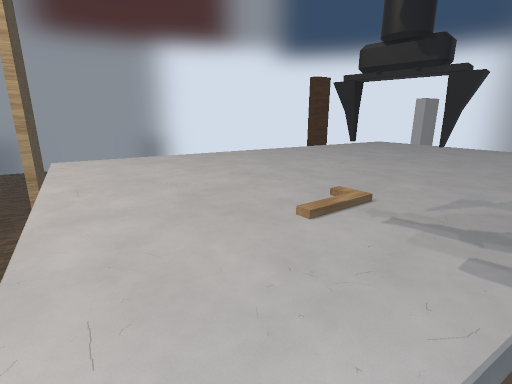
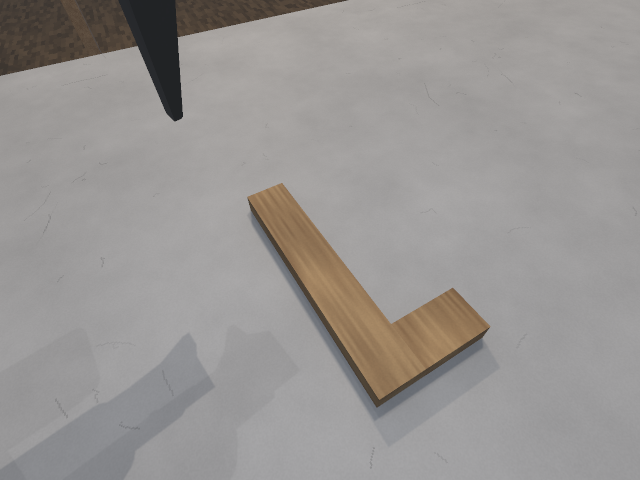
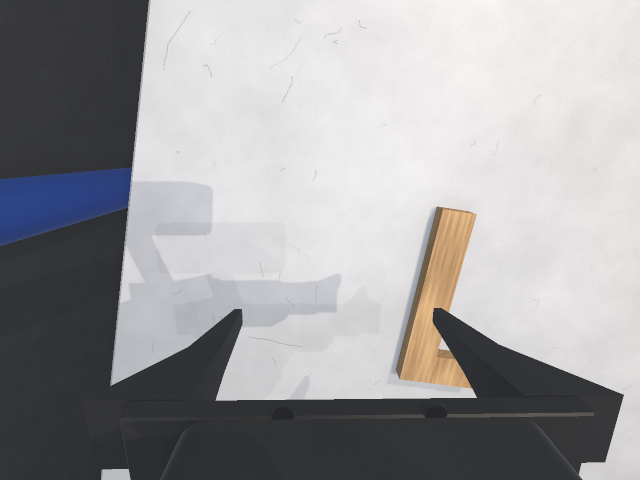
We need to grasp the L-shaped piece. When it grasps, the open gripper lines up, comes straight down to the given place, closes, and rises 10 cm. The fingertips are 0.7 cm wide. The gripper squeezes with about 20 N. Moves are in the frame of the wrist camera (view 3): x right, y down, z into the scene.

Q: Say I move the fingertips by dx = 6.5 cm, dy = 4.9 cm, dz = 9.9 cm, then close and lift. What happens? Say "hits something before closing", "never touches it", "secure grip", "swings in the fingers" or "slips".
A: secure grip
